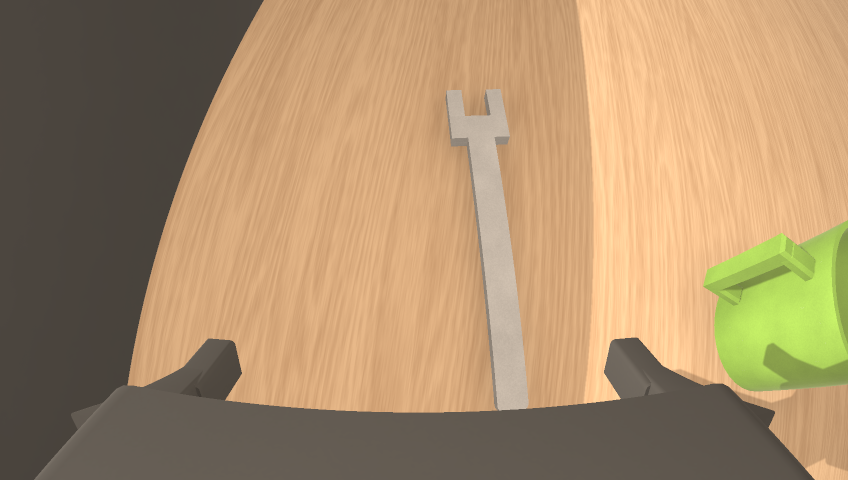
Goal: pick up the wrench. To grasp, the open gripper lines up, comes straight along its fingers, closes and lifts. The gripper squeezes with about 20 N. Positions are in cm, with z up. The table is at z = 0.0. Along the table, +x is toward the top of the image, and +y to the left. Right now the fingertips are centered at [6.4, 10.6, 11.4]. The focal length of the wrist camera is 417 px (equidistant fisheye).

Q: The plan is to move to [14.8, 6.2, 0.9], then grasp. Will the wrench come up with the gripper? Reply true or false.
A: true

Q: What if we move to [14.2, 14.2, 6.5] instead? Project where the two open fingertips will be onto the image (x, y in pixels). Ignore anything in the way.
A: [232, 187] and [462, 182]

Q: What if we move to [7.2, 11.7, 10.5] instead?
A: [222, 331] and [562, 334]

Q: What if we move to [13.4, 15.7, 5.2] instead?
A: [215, 214] and [428, 211]

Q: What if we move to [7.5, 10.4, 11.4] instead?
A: [247, 320] and [609, 318]
